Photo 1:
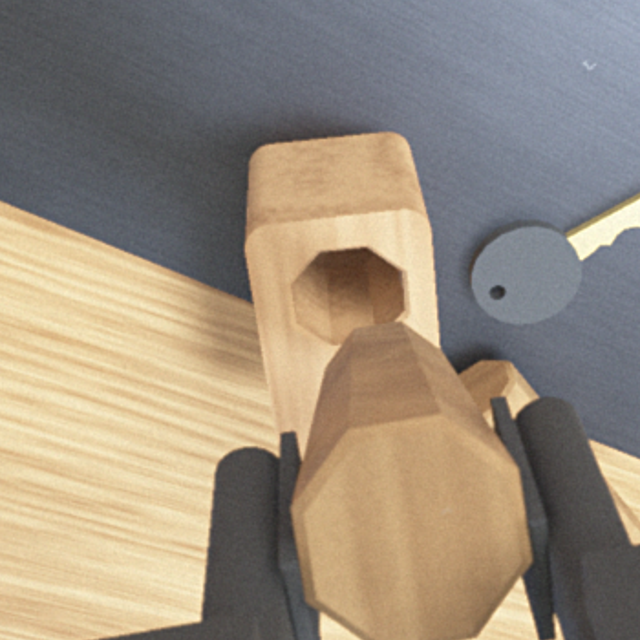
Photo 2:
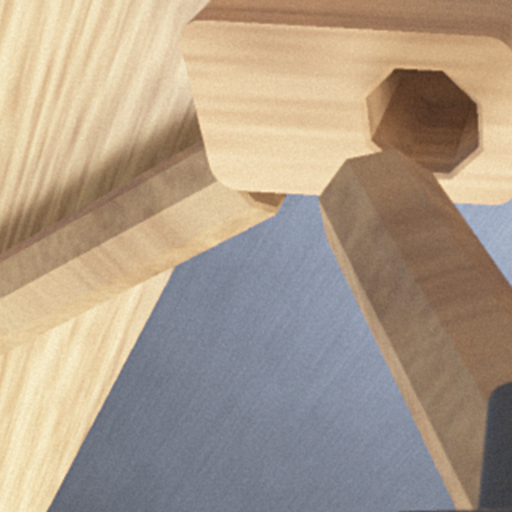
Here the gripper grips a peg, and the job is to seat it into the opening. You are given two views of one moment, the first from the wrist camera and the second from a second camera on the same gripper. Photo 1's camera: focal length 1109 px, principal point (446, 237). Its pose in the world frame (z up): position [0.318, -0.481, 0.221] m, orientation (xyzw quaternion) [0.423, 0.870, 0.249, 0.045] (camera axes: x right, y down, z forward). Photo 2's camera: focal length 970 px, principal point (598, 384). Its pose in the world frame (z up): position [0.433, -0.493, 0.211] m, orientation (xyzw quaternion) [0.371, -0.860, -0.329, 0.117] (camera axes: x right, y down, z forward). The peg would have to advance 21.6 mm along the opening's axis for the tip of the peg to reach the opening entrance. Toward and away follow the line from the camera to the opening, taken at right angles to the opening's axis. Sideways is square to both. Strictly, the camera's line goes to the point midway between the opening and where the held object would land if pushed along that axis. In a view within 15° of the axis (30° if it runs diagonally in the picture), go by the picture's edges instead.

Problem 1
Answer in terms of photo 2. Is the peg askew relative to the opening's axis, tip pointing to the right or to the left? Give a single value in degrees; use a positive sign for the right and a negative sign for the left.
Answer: -25
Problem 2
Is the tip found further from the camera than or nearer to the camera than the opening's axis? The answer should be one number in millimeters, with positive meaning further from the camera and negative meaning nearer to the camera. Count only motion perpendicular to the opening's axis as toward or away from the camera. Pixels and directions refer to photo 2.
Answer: 6.4
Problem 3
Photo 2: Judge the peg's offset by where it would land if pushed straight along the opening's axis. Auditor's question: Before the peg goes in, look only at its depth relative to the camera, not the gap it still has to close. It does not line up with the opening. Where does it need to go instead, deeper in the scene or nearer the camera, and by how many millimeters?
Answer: Nearer the camera, 6.4 mm
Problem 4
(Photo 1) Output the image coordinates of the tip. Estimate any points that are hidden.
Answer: (386, 381)
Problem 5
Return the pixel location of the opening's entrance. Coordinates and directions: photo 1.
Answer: (349, 299)
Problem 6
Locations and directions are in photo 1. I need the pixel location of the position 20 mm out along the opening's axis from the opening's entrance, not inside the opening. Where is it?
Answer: (355, 358)
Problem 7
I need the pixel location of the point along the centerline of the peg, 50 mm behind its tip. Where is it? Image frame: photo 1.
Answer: (395, 433)
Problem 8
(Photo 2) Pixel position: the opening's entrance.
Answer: (422, 124)
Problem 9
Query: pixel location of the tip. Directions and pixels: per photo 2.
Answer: (378, 203)
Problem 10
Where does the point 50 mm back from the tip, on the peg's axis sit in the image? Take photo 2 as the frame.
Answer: (472, 363)
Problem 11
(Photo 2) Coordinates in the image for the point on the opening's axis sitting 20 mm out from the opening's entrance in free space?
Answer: (402, 175)
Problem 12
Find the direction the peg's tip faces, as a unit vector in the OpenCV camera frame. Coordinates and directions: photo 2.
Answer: [-0.43, -0.59, 0.68]
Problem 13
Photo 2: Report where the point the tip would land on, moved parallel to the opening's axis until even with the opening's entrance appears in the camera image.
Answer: (401, 147)
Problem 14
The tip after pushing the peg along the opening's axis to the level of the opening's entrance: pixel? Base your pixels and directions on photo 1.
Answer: (376, 316)
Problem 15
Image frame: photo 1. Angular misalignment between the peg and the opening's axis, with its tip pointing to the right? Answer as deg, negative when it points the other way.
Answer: 0
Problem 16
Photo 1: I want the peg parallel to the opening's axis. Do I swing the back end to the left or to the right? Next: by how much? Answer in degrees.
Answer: 0°
